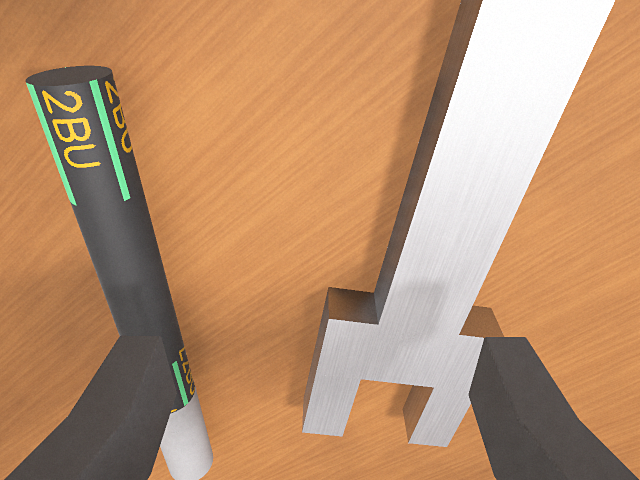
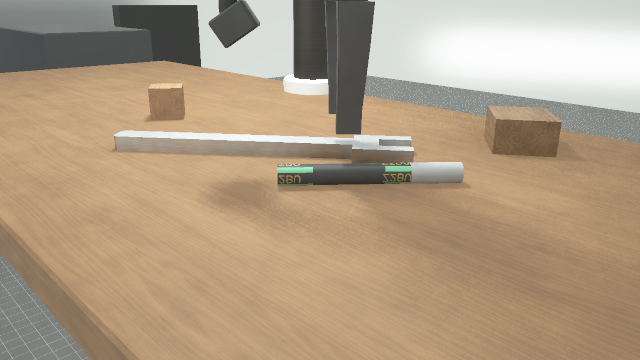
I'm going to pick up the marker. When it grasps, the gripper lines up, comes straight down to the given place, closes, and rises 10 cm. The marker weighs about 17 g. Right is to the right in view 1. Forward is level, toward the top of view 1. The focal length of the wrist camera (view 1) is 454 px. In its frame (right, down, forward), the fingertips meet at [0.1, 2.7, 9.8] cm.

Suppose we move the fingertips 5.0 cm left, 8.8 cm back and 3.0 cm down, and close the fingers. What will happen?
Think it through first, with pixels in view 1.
Open fingertips: [102, 460] and [276, 461]
Their height above the table: 0.7 cm
Way in: clear.
The fingers overlap it by 0.9 cm from their tips.
Width at the pads: 1.5 cm
Once gripped, the pads press on it head-on.
Weight: about 17 g
Center of mass: [149, 326], 6.7 cm horizontally from the middle of where it's gripped
The pads can hold that.
Answer: It's held firmly, and lifts cleanly.

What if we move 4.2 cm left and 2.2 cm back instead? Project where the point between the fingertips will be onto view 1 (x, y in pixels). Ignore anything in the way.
[147, 428]

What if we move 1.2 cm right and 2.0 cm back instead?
[372, 425]
